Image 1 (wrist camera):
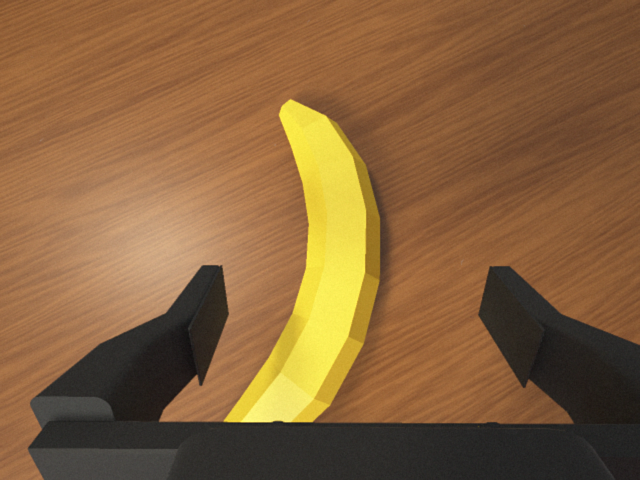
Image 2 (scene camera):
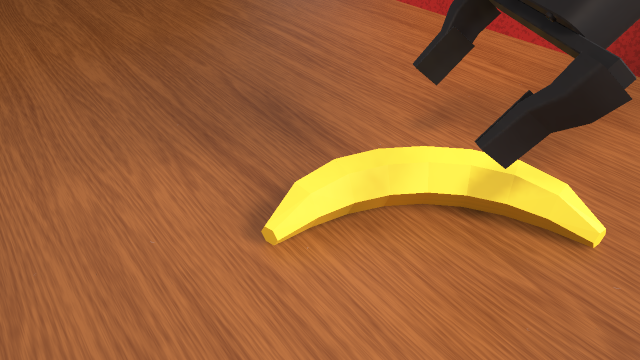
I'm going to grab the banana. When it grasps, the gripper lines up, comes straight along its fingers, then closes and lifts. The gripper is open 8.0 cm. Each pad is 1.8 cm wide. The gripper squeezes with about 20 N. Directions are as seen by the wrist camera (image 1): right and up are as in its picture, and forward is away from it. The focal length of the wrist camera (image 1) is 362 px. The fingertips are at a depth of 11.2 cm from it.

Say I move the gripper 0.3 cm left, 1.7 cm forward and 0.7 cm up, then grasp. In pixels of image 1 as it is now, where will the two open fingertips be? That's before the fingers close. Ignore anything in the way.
[230, 264] and [453, 265]

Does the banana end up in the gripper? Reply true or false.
false
